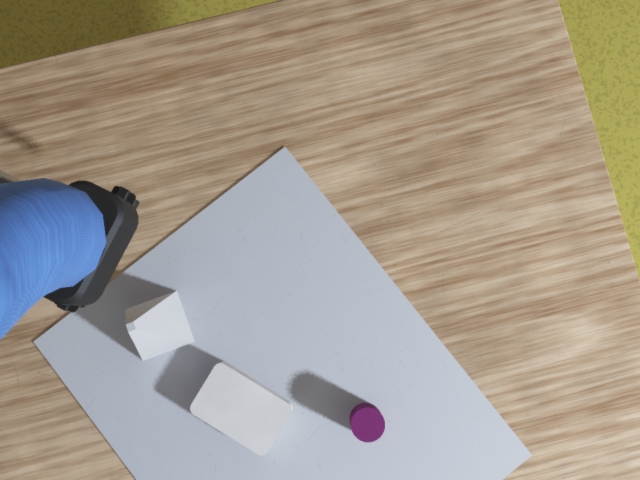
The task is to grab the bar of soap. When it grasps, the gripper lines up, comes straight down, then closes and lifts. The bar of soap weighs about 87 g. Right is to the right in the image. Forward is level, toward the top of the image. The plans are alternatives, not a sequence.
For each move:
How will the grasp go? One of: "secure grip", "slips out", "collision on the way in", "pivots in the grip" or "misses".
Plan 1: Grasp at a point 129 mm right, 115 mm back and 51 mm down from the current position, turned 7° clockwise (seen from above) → collision on the way in
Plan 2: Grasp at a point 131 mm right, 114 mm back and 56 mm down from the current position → collision on the way in
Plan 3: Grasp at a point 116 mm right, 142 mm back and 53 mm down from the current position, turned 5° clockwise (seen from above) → secure grip
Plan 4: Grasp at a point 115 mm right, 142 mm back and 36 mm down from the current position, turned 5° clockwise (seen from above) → misses
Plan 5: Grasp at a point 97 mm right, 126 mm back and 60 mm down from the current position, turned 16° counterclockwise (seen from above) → secure grip
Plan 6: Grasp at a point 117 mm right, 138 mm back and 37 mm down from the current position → misses
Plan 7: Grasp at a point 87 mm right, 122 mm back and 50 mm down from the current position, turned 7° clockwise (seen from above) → collision on the way in
